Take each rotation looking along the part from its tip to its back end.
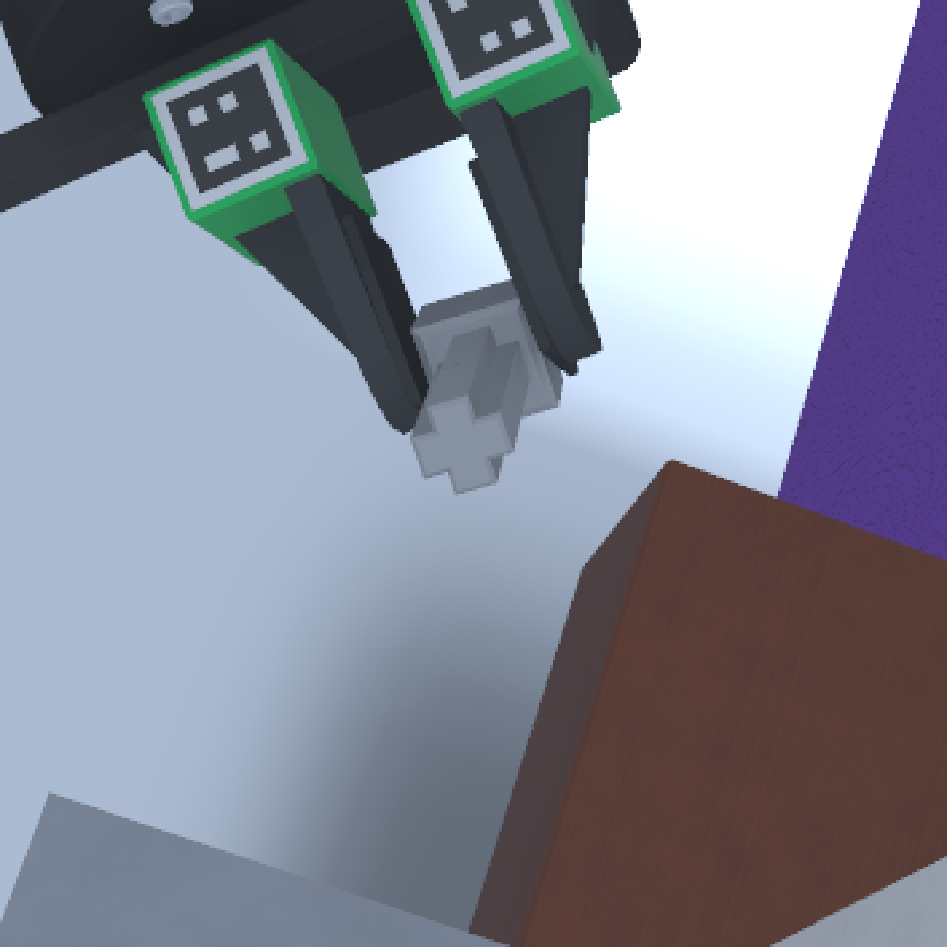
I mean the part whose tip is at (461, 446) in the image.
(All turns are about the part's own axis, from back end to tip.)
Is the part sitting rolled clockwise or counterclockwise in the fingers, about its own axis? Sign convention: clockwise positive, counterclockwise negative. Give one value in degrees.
6
